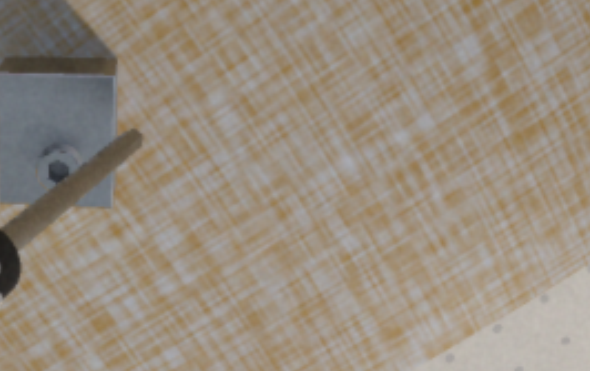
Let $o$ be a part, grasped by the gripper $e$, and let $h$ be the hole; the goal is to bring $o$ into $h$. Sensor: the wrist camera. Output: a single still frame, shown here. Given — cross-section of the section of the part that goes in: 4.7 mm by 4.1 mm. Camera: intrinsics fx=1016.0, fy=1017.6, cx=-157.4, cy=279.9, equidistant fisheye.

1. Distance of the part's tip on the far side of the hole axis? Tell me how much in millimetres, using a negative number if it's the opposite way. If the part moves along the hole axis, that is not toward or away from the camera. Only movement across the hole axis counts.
-13.4

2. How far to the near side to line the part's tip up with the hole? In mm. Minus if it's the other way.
-13.4

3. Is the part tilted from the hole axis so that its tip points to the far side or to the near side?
Near side

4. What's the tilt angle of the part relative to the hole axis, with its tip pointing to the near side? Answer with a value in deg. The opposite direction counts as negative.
+2

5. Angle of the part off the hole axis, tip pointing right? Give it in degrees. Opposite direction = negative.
+17

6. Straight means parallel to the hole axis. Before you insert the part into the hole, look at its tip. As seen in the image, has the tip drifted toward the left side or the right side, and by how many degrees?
The right side, 17 degrees

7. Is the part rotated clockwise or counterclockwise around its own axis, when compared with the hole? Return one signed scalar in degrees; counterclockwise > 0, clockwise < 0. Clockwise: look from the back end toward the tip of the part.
-2

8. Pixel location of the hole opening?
(58, 172)

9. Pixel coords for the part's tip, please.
(133, 138)

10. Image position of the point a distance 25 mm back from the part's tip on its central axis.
(92, 172)

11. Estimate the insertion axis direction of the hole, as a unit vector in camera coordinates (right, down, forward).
[0.29, -0.42, 0.86]

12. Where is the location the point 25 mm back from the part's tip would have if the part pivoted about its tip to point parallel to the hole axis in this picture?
(130, 177)

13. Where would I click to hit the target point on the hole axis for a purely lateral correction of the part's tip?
(54, 183)

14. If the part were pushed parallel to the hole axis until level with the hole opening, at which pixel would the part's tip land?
(134, 128)
